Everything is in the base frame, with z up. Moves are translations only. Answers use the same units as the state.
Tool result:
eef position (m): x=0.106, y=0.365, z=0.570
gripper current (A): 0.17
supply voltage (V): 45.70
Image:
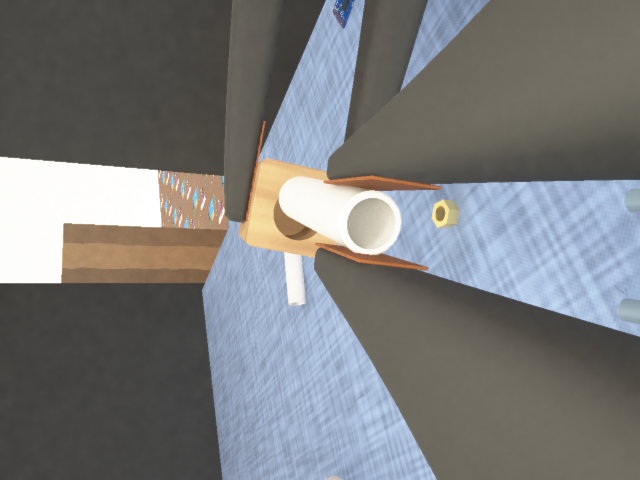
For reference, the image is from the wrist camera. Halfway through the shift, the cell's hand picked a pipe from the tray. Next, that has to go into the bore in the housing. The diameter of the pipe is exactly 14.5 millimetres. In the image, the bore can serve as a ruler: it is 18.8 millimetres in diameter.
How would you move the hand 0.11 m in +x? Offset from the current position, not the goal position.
x=0.110, y=0.000, z=0.000
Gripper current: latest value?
0.17 A
